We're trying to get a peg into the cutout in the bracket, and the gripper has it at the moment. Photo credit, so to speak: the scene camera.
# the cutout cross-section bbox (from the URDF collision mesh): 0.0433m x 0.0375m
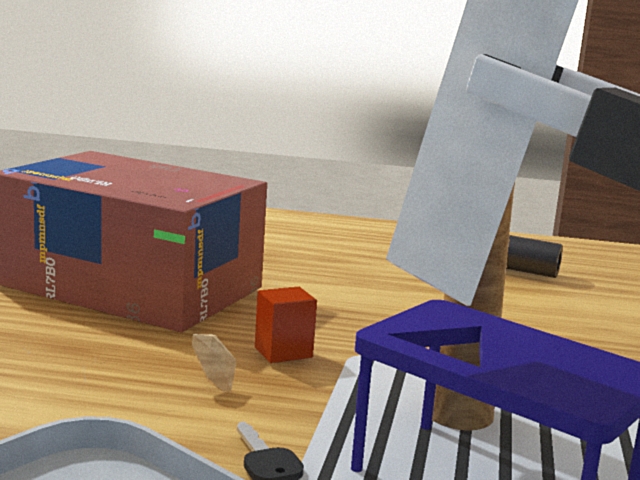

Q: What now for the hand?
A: Swing the peg's rear end 11° left and 4° away from the camera, pivoting on its bottom. Move the peg 5.8 mm right and 8.9 mm away from the camera. Then guide it straight in.
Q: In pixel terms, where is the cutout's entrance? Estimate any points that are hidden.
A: x=449, y=341
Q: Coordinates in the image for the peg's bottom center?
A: x=441, y=279
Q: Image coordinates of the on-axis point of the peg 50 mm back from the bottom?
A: x=483, y=154
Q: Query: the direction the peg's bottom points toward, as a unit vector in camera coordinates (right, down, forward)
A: [-0.25, 0.90, 0.37]
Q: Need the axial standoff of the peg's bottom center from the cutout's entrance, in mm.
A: 28.2 mm
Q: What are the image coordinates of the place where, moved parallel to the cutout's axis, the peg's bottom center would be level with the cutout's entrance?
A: x=433, y=348
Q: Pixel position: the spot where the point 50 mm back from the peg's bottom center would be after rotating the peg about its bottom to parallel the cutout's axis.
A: x=456, y=147
